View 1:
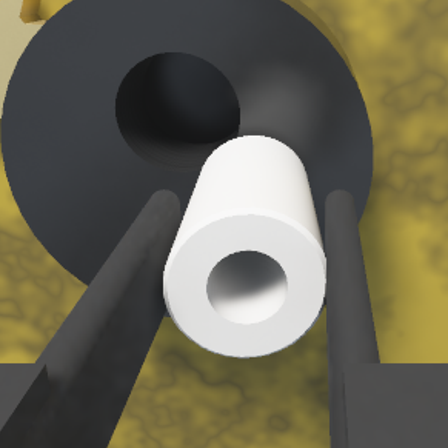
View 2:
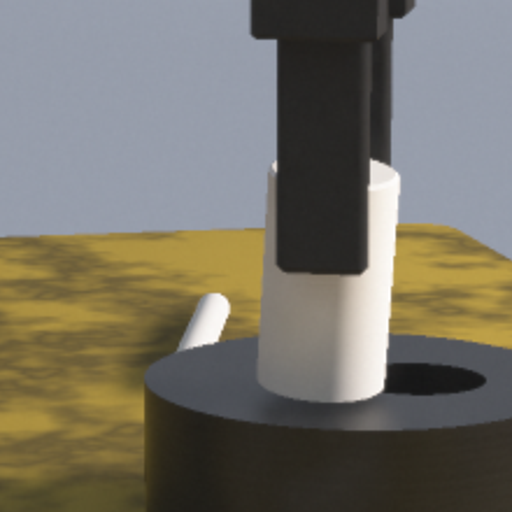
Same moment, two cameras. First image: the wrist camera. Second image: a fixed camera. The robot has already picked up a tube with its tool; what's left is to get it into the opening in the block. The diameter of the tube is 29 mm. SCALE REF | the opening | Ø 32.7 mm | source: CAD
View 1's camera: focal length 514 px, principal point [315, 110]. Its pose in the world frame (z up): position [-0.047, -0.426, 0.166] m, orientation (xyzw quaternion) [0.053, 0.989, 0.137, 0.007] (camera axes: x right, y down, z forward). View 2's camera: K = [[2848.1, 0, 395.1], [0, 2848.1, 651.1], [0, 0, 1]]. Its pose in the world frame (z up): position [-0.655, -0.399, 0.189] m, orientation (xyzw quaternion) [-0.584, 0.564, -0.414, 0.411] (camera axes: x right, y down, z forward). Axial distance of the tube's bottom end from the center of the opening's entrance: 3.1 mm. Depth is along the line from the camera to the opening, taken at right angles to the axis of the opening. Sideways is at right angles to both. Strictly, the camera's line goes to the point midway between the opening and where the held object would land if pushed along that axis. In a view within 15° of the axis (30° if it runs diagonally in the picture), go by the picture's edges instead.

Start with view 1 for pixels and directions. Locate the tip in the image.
[253, 188]

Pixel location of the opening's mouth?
[177, 114]

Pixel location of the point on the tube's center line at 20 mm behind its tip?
[251, 219]

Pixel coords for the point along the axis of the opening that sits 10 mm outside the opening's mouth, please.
[167, 125]

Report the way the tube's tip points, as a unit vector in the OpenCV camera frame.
[-0.09, -0.21, 0.97]

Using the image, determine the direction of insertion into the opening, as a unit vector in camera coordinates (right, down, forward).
[0.00, -0.27, 0.96]

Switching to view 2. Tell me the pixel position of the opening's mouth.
[416, 378]

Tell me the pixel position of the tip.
[320, 380]

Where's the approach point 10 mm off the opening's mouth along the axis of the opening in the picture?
[417, 336]

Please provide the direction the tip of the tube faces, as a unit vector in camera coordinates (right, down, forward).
[-0.07, 0.91, 0.41]

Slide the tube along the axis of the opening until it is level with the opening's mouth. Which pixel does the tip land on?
[320, 393]

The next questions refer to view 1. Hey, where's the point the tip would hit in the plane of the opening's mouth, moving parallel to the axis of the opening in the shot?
[255, 183]

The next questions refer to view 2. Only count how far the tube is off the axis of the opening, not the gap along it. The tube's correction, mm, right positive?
22.1 mm

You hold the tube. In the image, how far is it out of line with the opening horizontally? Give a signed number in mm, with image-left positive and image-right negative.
+22.1 mm

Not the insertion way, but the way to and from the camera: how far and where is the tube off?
16.8 mm too close to the camera

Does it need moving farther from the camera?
Yes.

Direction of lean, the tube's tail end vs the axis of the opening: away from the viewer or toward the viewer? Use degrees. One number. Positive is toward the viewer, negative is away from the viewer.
+6
